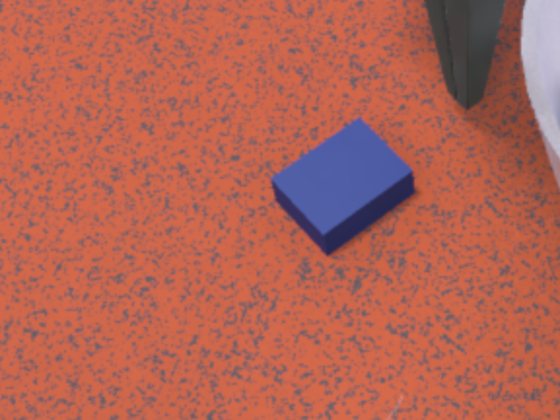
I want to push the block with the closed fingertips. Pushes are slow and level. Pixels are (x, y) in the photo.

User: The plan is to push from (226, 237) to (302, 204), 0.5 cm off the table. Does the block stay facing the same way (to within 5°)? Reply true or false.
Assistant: true
